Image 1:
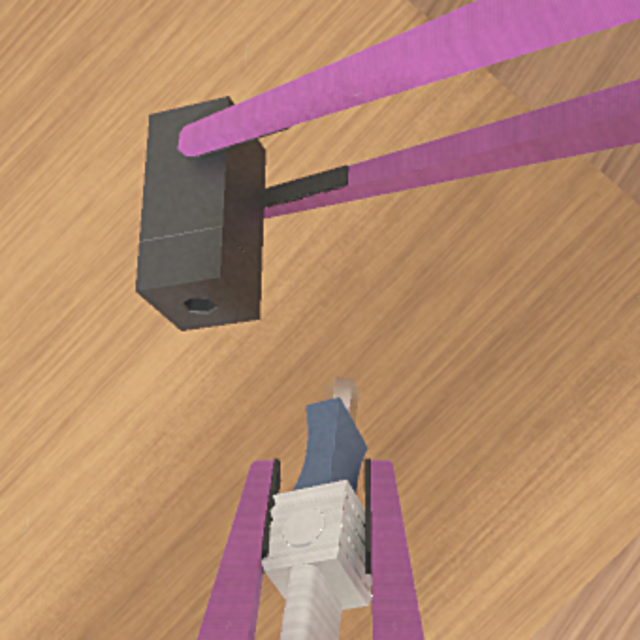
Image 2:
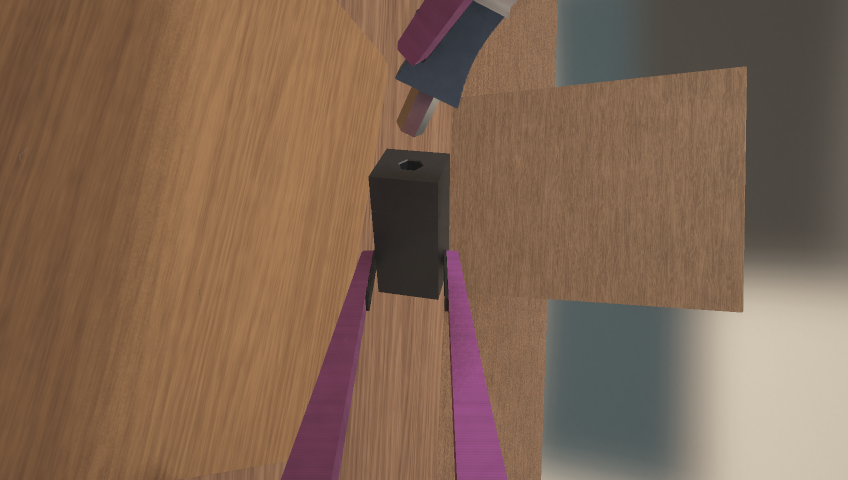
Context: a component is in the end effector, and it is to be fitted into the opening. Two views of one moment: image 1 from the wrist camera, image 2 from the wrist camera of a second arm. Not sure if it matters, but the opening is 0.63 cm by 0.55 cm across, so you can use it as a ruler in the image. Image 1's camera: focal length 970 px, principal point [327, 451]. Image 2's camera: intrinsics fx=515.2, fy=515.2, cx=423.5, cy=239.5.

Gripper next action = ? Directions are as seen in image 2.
Swing the component's rear end 24° left and 10° to the far side, pivoting on its tip. Twist it 5° clockwise, as seen from its rear end. Move the component 32 mm to the far side. Then push it straight in.
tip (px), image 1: [342, 388]
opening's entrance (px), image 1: [199, 306]
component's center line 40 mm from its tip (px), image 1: [316, 592]
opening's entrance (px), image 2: [410, 164]
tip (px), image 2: [409, 128]
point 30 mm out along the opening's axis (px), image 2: [406, 45]
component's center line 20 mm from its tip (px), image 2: [456, 28]
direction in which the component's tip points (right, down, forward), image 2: [-0.39, 0.66, 0.64]
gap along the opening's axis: 23 mm
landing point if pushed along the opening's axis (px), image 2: [413, 232]
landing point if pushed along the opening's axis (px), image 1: [343, 259]
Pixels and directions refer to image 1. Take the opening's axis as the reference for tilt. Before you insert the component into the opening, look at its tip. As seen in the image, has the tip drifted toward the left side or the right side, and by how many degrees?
The right side, 7 degrees
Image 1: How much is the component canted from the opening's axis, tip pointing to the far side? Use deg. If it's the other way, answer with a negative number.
25
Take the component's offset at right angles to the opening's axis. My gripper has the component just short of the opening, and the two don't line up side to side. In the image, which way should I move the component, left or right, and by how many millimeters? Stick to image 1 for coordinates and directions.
Left, 25 mm
